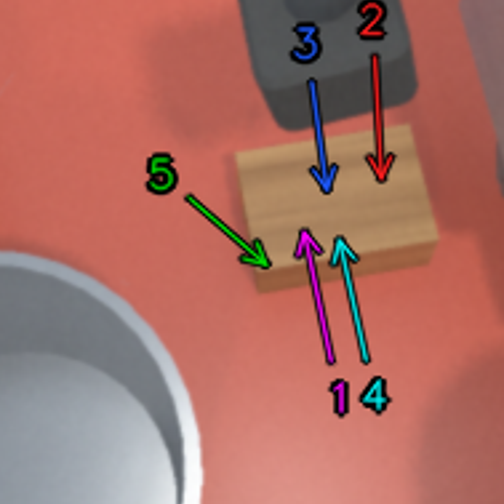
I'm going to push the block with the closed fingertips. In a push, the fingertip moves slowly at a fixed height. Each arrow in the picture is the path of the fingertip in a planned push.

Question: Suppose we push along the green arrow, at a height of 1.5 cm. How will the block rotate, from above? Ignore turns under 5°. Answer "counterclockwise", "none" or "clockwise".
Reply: counterclockwise
